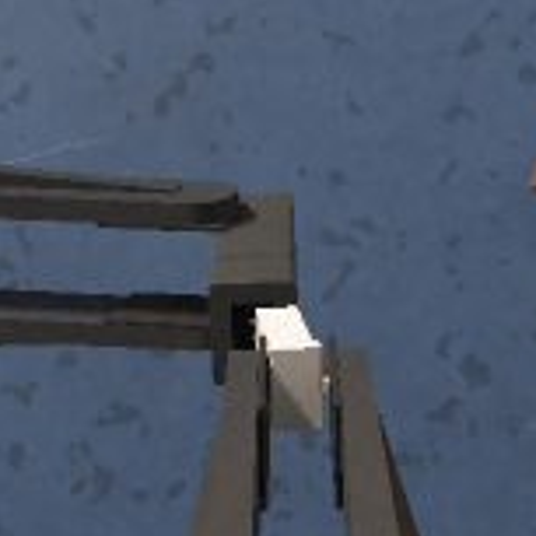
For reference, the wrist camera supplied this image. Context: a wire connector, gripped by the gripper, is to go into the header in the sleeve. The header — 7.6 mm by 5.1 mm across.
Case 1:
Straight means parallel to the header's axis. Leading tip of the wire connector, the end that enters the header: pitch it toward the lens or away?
Toward the lens
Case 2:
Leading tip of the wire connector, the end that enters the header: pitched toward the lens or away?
Away
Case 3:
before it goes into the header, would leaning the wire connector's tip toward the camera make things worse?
no
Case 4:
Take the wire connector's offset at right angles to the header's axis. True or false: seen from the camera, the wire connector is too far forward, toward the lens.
True
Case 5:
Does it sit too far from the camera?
No.
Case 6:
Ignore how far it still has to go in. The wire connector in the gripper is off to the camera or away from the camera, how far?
To the camera, 2.2 mm.
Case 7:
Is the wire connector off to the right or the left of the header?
It's off to the right.
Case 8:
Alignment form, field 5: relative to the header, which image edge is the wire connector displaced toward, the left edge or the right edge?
Right edge
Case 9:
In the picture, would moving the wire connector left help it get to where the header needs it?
Yes
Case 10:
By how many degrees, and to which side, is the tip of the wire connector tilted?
6° to the left
